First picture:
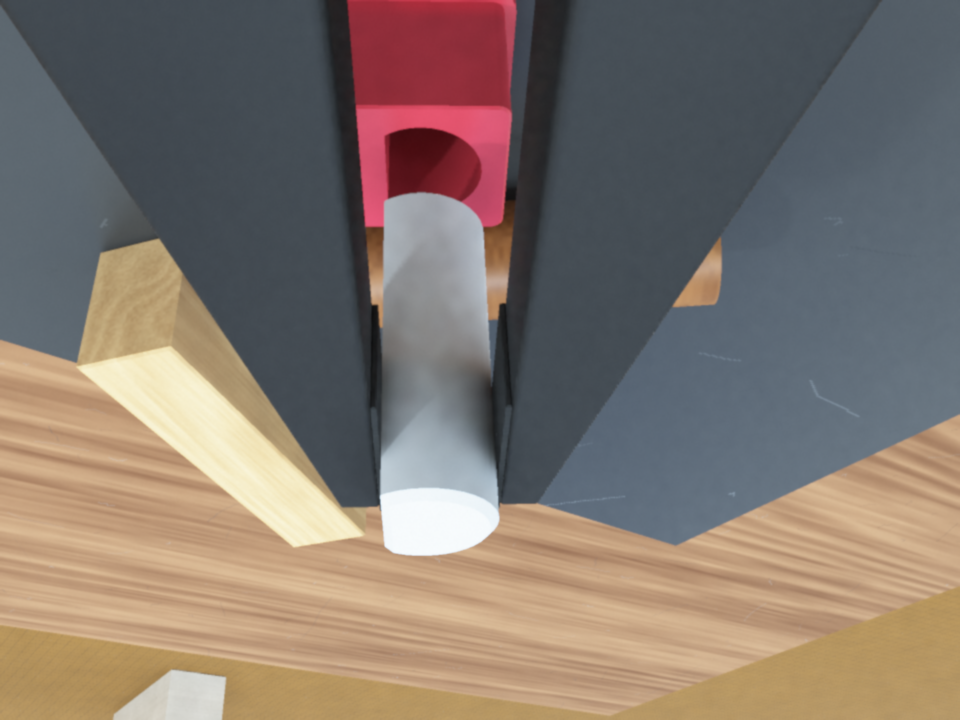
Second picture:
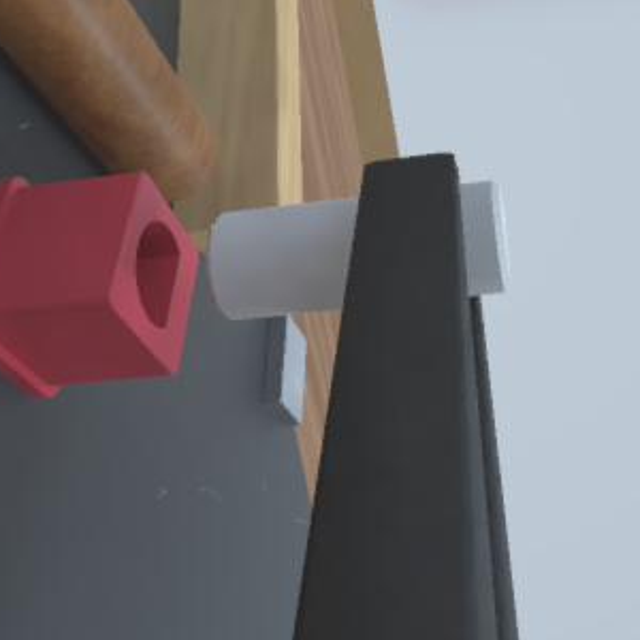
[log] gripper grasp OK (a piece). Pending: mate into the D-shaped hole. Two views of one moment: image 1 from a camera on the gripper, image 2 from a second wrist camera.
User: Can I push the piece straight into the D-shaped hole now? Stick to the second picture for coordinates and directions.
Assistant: Yes. It's lined up and straight, so slide it straight in.

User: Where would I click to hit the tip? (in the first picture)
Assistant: (421, 229)

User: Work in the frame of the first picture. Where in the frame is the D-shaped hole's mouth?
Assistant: (421, 171)

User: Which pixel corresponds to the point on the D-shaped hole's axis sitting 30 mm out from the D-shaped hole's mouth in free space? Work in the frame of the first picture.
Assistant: (421, 318)

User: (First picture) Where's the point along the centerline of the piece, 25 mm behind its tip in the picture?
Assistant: (423, 359)

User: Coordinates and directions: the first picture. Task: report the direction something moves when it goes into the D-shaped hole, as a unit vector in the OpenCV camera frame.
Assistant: [-0.03, -0.84, 0.55]

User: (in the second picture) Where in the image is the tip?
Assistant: (224, 266)

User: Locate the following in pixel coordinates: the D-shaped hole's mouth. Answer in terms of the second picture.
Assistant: (160, 273)

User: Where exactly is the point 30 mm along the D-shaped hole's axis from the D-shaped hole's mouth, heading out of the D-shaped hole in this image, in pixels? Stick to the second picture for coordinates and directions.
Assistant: (315, 257)

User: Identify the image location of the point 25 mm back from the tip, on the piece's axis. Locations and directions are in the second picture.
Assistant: (355, 252)

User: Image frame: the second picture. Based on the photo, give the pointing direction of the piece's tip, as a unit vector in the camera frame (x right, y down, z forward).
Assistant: [-0.98, 0.12, 0.15]

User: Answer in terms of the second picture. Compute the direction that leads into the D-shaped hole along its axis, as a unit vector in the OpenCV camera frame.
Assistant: [-0.98, 0.12, 0.14]

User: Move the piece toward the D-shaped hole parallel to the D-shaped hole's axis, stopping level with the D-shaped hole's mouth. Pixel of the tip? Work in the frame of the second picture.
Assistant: (160, 273)

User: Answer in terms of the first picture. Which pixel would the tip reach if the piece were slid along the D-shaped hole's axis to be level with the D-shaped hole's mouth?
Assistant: (421, 171)
